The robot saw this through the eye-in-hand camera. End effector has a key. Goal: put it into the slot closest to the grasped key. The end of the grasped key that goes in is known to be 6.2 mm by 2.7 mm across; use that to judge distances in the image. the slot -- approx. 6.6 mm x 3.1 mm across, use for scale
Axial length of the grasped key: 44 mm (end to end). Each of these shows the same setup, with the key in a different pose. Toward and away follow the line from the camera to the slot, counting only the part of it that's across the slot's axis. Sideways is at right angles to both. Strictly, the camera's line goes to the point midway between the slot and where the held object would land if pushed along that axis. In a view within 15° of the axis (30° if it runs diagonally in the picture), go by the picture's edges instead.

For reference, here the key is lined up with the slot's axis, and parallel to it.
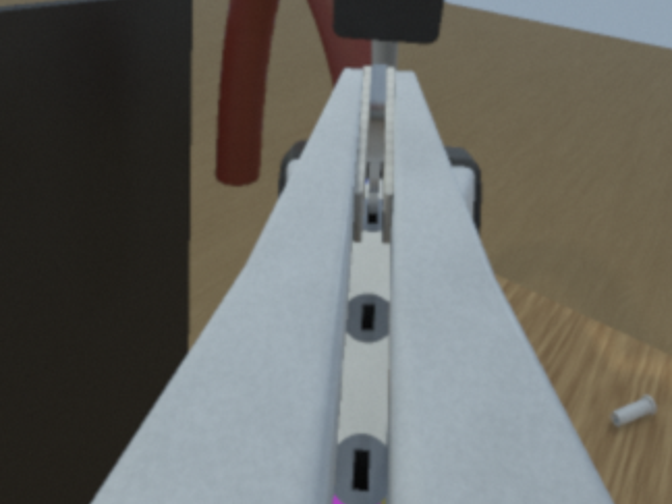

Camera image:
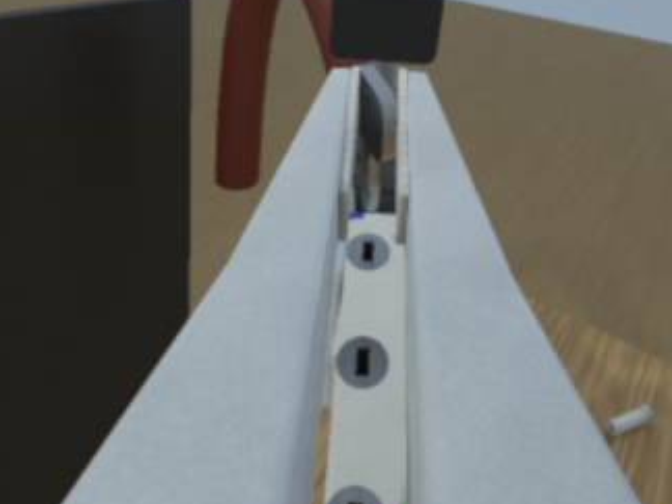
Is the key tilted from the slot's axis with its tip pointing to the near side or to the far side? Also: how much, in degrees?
0°
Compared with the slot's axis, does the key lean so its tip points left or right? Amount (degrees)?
0°

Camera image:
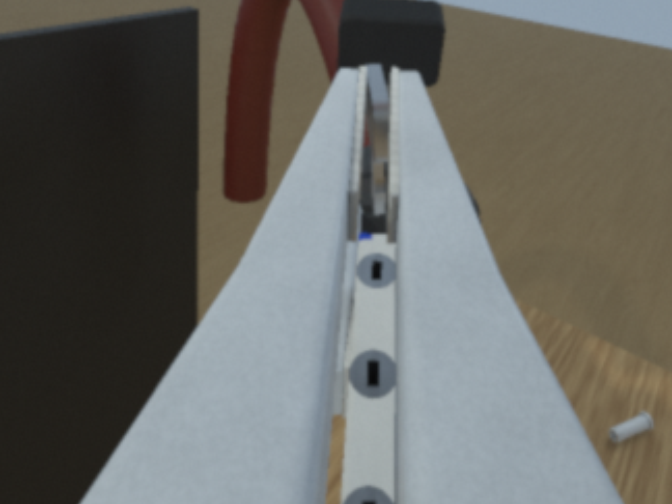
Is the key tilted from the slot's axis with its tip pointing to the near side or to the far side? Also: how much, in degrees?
0°
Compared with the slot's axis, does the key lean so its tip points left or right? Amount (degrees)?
Right, 3°

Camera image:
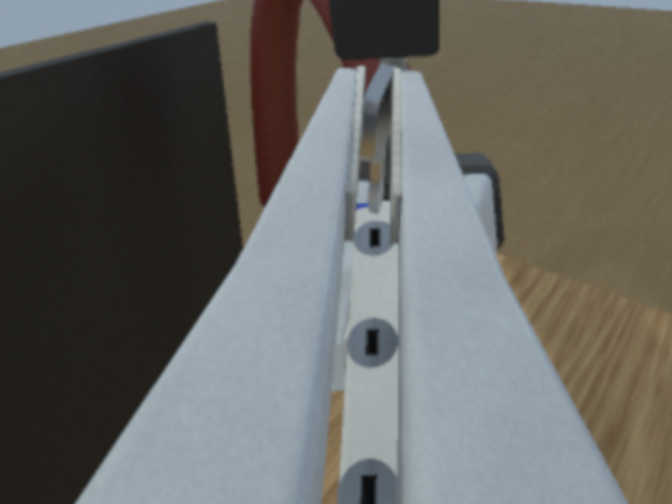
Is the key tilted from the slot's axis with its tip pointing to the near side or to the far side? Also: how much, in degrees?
Far side, 1°
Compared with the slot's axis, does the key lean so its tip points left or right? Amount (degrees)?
Left, 8°

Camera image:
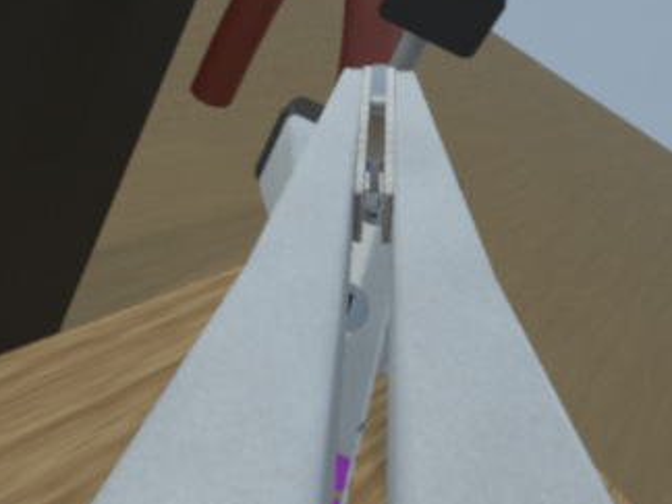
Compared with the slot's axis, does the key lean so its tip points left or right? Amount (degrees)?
Right, 19°

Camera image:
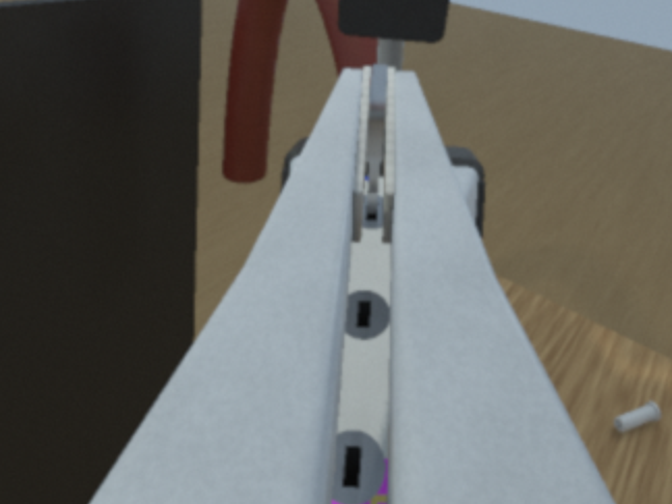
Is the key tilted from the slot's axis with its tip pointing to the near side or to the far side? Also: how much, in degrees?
0°
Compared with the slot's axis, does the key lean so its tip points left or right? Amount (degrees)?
0°

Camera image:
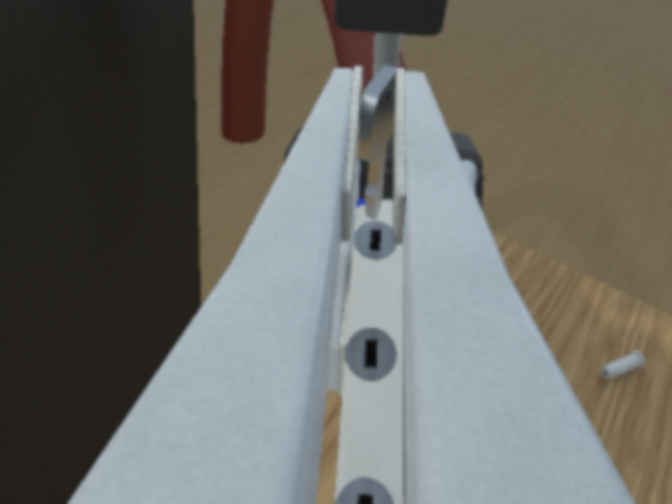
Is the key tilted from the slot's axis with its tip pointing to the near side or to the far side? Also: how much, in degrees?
Near side, 9°
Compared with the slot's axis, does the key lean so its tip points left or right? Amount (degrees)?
Left, 1°

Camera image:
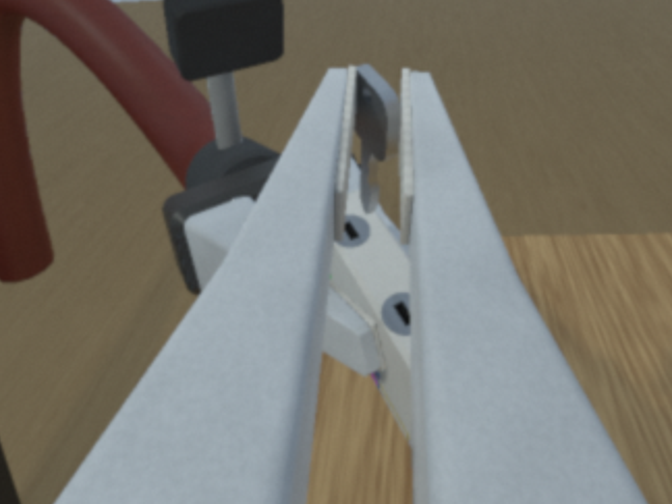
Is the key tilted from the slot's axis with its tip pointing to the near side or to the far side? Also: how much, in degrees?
Near side, 1°
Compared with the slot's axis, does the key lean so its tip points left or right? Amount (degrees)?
0°
